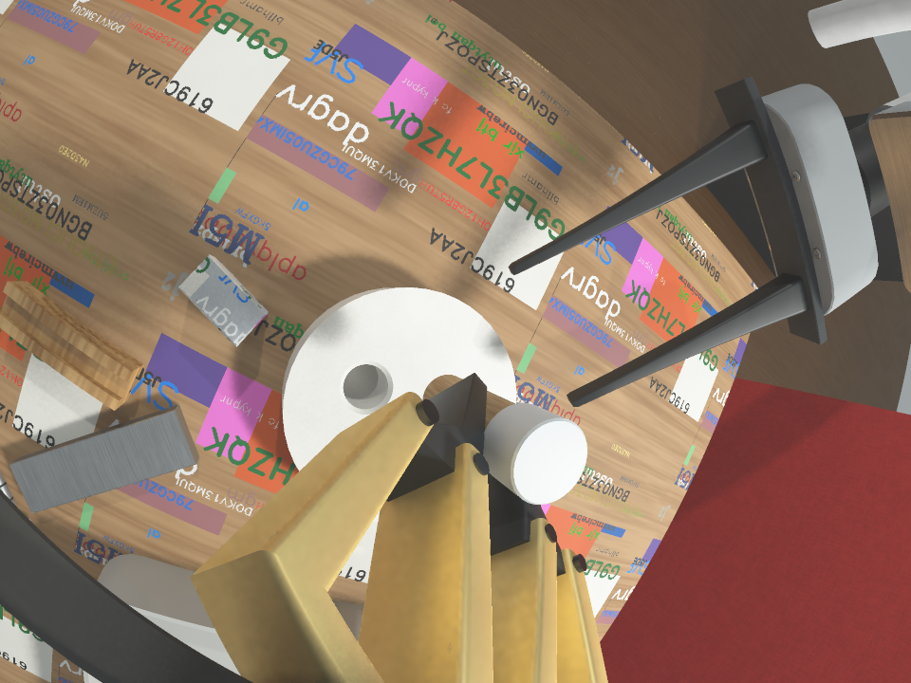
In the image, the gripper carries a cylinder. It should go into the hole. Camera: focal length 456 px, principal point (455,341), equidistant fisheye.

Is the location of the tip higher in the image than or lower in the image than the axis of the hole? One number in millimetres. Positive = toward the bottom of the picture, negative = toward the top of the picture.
-2.4
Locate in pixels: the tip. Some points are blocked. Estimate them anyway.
(446,399)
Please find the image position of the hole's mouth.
(366,387)
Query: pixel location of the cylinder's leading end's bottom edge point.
(446,423)
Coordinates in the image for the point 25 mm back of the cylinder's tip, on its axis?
(480,420)
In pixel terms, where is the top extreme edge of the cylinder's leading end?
(446,374)
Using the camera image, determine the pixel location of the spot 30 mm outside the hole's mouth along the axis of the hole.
(385,407)
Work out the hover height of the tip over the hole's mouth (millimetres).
36.2
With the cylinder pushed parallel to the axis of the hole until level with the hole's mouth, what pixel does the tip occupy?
(412,378)
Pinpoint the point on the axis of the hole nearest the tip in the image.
(390,412)
